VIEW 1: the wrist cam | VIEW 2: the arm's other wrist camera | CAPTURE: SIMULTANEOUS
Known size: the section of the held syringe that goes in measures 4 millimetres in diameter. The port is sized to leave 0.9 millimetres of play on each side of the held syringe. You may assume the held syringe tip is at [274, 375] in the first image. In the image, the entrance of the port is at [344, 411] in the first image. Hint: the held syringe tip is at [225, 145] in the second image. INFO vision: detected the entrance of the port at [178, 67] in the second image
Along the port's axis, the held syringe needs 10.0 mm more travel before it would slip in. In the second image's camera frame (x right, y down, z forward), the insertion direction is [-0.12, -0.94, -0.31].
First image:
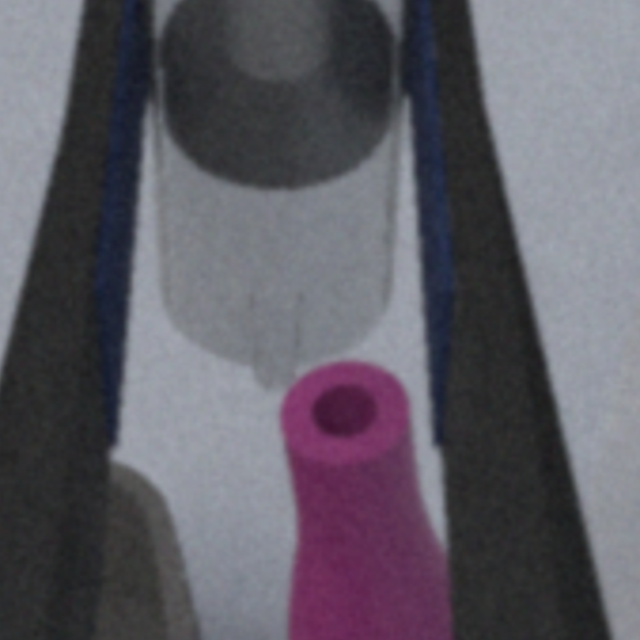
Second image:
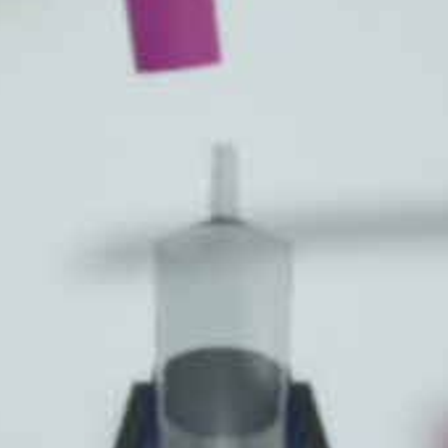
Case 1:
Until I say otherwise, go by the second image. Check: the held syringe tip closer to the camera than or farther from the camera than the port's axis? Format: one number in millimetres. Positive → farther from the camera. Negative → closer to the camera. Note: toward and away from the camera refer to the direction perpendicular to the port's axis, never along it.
-4.3
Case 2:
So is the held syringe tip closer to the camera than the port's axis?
Yes
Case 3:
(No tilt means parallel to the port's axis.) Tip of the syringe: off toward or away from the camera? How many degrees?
Away, 3°
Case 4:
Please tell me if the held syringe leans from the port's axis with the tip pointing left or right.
Right
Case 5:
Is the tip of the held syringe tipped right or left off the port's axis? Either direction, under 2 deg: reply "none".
Right
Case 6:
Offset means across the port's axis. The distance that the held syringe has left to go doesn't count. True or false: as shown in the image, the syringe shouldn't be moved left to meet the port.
False
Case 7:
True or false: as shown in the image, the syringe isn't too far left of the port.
True
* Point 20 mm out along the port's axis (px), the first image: [319, 248]
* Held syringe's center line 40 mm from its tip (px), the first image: [278, 12]
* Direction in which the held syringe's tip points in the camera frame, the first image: [-0.01, 0.75, 0.66]
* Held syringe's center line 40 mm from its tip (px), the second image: [221, 427]
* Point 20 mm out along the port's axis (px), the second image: [198, 215]
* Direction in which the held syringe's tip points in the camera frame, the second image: [0.01, -0.97, -0.25]
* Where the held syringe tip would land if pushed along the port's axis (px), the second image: [215, 65]
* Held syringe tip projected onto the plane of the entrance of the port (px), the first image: [289, 453]
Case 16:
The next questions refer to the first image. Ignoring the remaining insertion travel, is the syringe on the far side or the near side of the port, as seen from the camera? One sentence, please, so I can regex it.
It is on the near side.
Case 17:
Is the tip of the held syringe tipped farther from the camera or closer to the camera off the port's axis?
Farther
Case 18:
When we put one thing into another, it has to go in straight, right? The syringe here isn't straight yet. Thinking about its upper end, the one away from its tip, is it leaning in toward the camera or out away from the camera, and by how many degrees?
In toward the camera, 4 degrees.
